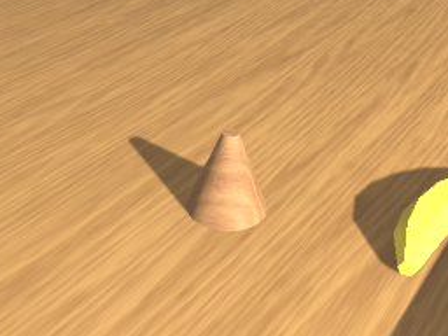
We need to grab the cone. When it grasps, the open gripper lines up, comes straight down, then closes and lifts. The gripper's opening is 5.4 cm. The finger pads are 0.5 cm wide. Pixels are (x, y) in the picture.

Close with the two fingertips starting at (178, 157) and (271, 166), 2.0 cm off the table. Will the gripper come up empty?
Yes
